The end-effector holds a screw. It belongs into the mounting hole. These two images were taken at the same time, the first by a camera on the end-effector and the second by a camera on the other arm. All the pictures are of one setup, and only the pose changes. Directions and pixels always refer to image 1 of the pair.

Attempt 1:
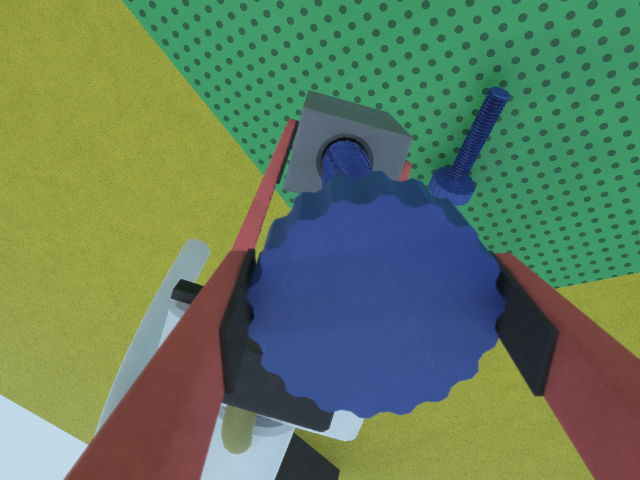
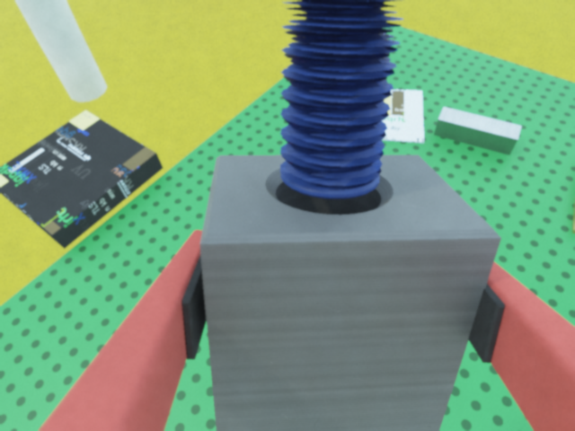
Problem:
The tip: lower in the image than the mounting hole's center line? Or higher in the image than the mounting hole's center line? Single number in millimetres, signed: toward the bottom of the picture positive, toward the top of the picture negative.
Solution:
0.0

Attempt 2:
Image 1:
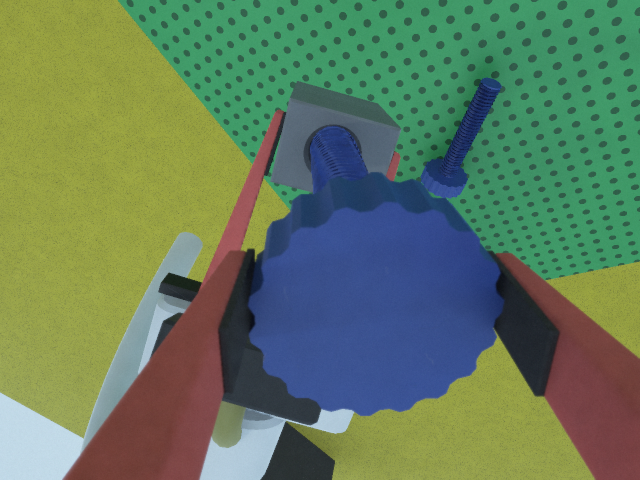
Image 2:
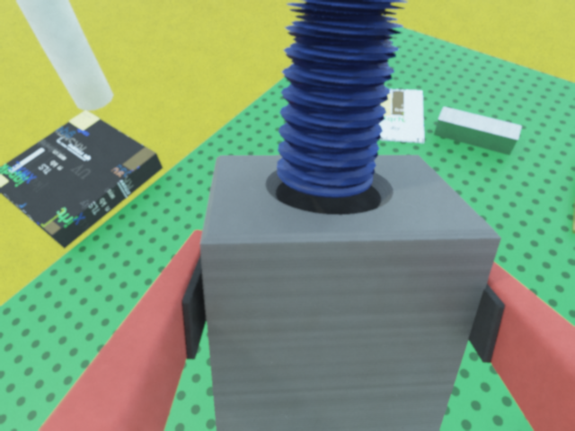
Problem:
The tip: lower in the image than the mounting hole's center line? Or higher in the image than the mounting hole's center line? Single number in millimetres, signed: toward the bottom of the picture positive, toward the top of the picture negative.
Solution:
-2.4

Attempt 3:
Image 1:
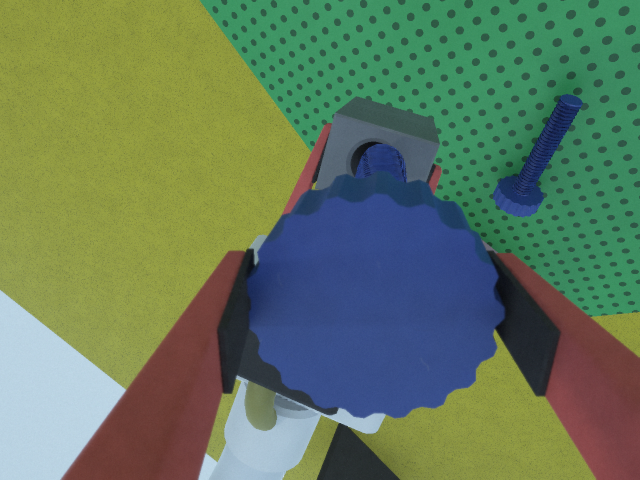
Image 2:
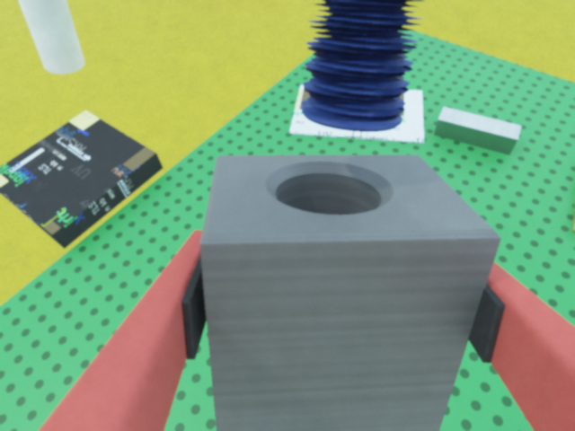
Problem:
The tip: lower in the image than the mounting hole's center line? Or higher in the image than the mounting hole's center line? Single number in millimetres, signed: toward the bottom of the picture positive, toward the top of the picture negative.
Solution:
-2.7

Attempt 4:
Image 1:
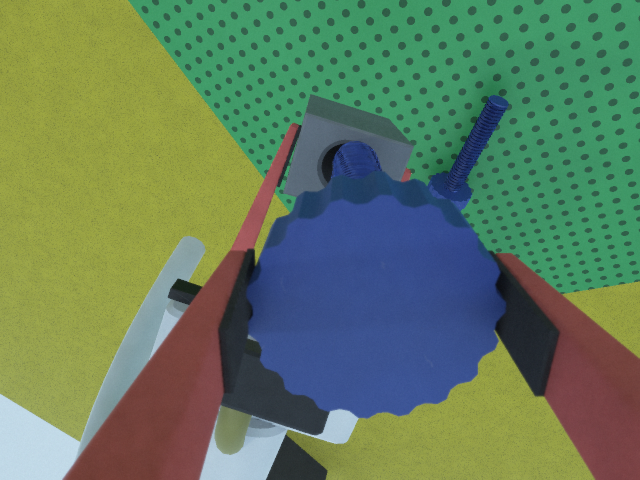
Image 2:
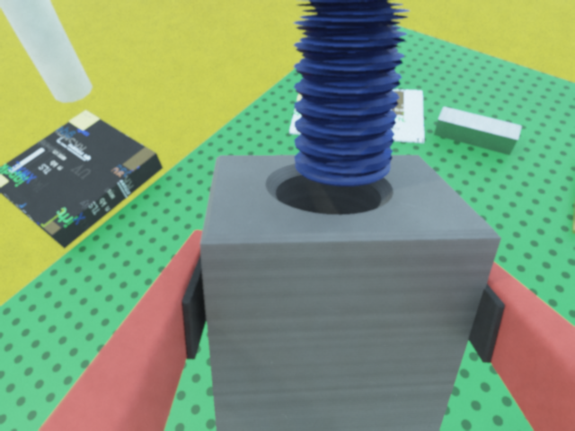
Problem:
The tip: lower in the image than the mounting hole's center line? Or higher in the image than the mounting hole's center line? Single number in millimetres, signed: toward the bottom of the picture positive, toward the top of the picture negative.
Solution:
-2.7

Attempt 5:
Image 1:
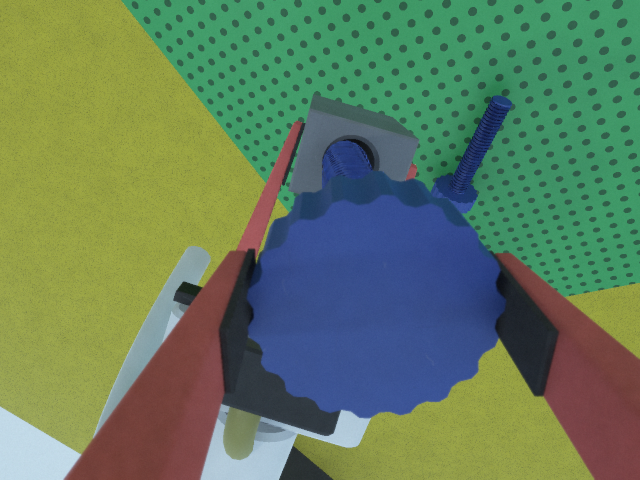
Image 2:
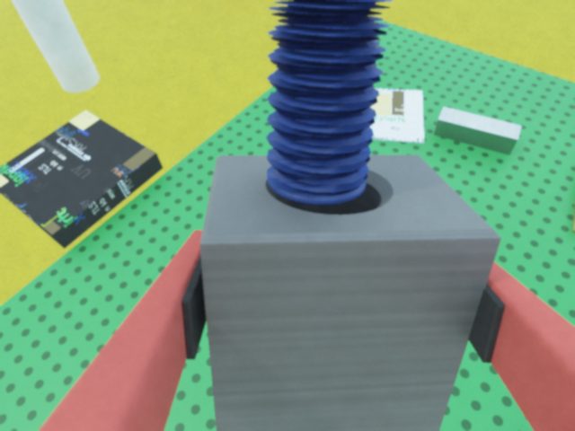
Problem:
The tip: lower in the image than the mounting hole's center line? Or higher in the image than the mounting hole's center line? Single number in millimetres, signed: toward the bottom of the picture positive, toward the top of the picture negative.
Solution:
-0.5

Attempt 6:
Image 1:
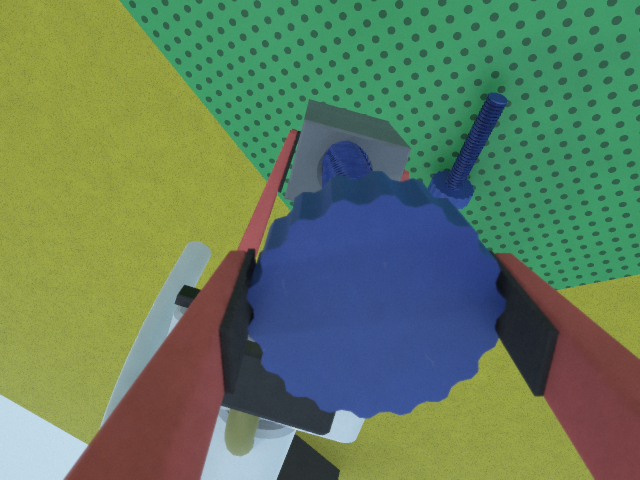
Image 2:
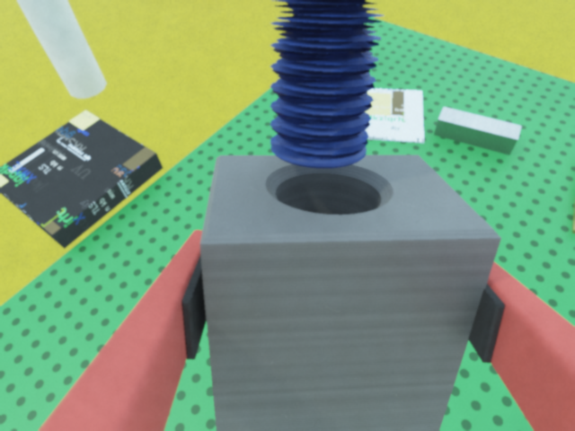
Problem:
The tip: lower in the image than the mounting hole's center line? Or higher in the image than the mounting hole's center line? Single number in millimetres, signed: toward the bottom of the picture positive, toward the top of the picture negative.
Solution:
-5.5
